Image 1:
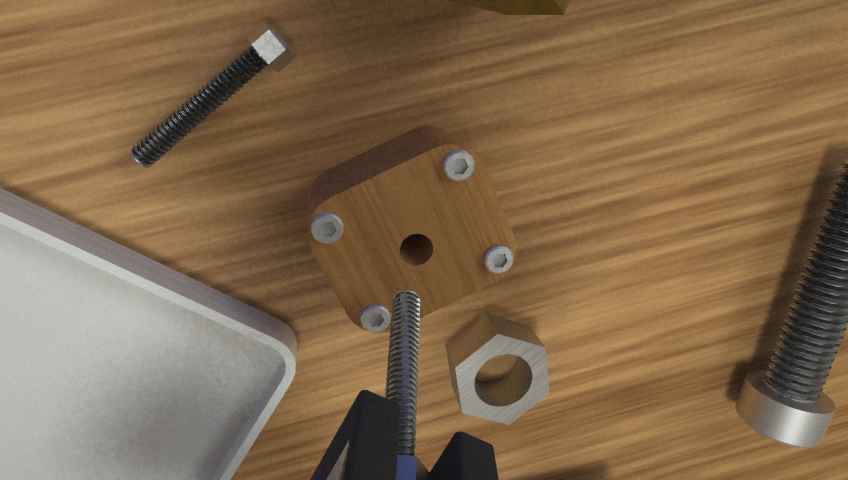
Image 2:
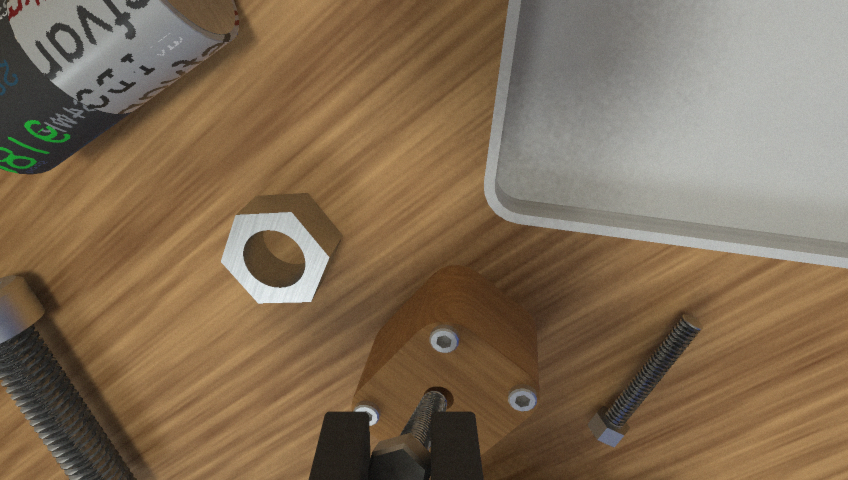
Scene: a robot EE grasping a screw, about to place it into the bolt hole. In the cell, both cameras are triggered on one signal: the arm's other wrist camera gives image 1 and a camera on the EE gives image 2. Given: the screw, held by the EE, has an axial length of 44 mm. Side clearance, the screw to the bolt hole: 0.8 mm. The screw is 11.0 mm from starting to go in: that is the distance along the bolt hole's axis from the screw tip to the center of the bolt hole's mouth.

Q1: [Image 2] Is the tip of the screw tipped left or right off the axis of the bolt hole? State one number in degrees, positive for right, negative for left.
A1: 4.6

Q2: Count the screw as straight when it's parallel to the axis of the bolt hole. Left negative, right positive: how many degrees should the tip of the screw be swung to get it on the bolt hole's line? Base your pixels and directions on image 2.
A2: -4.6°

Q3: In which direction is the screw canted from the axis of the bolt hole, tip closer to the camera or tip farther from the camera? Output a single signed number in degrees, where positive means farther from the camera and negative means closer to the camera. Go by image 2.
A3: 24.7

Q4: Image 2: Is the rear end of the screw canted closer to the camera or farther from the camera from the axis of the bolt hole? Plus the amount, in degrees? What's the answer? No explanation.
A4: 24.7° closer

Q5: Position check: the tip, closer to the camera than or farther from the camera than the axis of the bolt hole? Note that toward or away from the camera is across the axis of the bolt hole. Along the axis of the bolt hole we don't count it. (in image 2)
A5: closer

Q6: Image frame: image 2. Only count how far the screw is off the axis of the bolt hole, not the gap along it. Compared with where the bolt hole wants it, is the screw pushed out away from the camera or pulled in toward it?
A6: Pulled in

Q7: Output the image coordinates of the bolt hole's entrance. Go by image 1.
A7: [416, 249]

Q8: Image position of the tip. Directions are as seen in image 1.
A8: [406, 298]

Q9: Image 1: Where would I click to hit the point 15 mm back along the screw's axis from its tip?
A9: [403, 355]

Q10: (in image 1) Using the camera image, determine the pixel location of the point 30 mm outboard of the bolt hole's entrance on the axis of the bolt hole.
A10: [442, 305]

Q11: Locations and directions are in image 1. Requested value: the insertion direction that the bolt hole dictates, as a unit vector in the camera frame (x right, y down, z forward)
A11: [-0.17, -0.32, 0.93]

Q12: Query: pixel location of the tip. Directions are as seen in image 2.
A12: [434, 403]

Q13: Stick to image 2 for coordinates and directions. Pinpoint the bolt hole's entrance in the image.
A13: [438, 398]

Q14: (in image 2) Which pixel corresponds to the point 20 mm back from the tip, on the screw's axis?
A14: [420, 430]

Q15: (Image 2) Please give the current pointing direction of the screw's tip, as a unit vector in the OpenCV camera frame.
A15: [0.15, 0.00, 0.99]

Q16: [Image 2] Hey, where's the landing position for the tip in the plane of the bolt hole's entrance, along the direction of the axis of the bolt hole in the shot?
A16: [439, 373]

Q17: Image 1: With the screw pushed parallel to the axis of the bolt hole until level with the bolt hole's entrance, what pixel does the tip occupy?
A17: [399, 278]

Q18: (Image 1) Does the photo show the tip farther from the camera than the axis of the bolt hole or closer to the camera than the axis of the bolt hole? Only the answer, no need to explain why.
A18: farther
